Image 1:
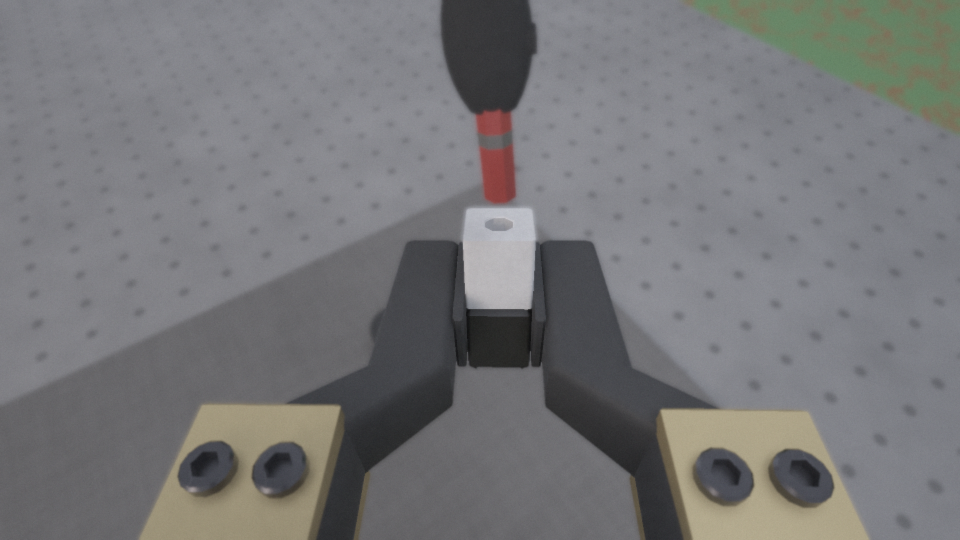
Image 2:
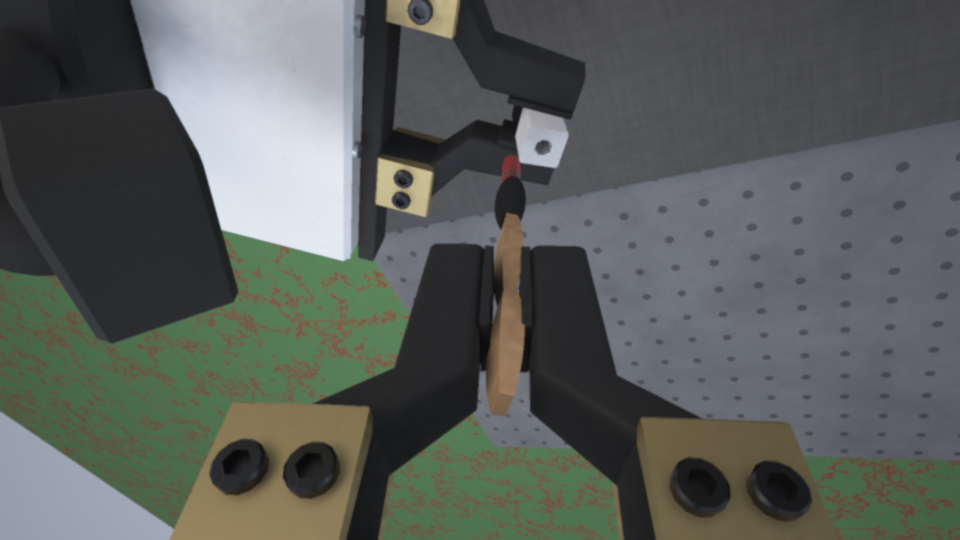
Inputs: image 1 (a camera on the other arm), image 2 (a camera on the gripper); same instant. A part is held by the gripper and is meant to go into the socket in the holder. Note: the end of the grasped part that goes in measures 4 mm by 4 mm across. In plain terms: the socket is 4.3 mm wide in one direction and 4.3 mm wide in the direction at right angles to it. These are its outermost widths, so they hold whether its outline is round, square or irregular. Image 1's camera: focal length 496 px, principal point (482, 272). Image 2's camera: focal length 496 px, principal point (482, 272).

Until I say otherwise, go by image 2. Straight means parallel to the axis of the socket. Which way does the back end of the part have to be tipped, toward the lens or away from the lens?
Away from the lens

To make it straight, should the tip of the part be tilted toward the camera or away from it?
The tip should be tilted 7° toward the camera.

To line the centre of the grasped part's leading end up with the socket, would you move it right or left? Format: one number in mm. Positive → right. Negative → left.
8.5

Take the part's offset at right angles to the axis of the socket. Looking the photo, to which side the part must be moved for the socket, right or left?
Right

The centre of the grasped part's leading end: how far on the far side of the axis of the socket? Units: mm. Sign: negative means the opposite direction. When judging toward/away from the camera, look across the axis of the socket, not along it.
-3.7

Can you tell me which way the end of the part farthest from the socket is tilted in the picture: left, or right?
Left

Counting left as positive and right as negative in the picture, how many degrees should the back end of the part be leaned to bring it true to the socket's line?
-5°
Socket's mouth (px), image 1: (499, 223)
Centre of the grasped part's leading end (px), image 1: (500, 195)
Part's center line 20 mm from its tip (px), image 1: (486, 25)
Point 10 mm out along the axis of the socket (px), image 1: (499, 160)
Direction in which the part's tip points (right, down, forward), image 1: [0.10, 0.76, 0.65]
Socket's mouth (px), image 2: (543, 148)
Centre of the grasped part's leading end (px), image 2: (511, 162)
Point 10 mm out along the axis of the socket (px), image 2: (548, 169)
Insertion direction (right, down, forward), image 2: [-0.04, -0.71, 0.70]
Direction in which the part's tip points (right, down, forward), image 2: [0.06, -0.64, 0.77]
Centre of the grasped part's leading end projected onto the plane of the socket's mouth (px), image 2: (508, 143)
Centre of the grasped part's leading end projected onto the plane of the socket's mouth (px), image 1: (500, 255)

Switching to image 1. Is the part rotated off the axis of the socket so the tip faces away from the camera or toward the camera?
Away

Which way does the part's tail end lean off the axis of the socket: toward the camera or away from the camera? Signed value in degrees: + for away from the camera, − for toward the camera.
-7
